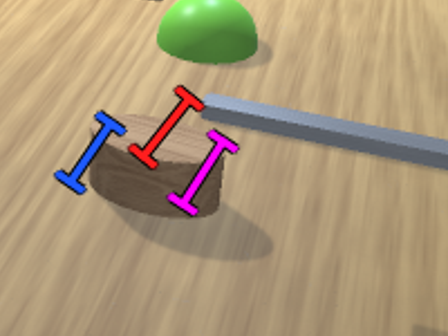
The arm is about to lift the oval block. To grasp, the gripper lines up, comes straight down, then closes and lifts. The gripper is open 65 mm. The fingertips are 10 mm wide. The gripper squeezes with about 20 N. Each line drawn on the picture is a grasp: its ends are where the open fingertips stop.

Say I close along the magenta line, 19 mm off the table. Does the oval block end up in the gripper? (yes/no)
yes
